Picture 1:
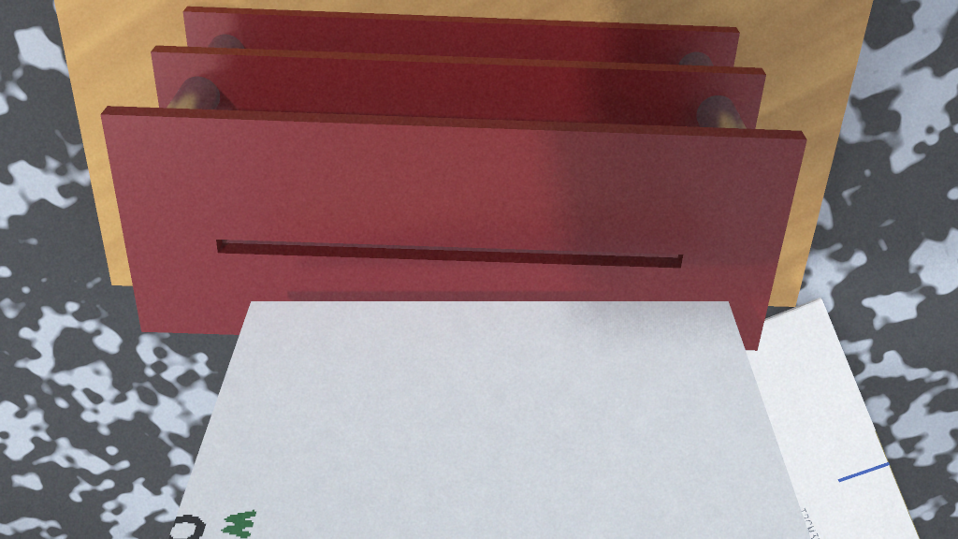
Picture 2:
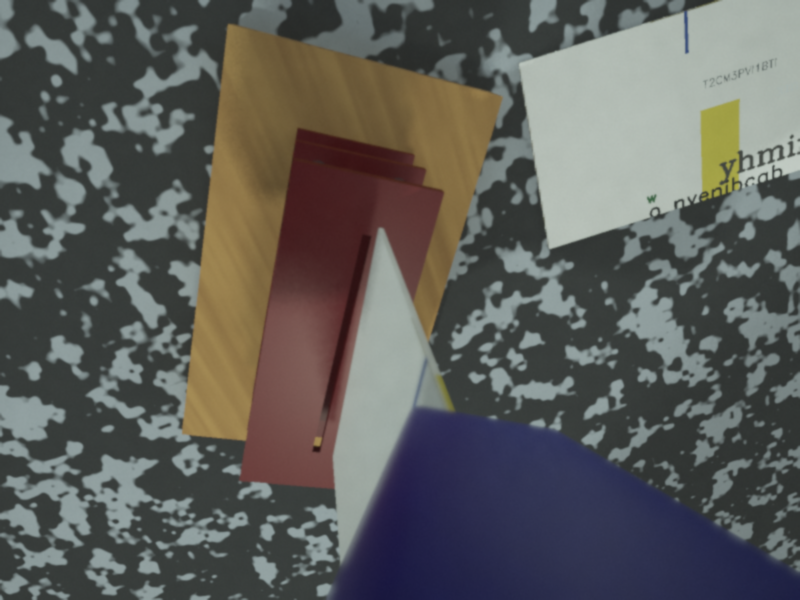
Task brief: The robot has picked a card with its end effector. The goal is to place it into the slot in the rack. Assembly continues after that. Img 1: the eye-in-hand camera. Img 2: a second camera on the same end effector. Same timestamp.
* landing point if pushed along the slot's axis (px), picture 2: (353, 336)
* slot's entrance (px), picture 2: (339, 353)
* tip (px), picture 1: (489, 303)
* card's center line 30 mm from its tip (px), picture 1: (489, 501)
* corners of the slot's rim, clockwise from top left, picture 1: (220, 239), (679, 254), (677, 268), (221, 253)
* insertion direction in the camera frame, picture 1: [0.00, -0.54, 0.84]
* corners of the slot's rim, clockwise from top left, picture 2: (361, 236), (371, 238), (320, 451), (312, 450)
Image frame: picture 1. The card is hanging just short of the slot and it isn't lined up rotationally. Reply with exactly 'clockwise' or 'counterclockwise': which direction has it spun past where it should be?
counterclockwise
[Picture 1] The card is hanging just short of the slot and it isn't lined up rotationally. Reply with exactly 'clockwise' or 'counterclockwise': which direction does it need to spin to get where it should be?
clockwise
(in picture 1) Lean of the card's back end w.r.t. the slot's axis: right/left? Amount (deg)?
0 degrees
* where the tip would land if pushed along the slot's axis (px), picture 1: (489, 270)
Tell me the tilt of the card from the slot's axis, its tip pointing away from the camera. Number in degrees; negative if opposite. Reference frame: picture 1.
-1
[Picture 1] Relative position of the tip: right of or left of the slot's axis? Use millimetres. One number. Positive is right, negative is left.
+4.7
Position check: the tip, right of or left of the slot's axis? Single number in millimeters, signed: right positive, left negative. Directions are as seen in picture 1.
+4.7
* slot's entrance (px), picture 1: (450, 253)
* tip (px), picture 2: (355, 352)
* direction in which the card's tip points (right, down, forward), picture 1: [0.00, -0.55, 0.83]
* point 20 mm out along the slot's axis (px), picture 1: (444, 358)
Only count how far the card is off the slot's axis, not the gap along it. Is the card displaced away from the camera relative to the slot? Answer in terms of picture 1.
Yes
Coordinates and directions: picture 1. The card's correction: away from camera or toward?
Toward the camera.
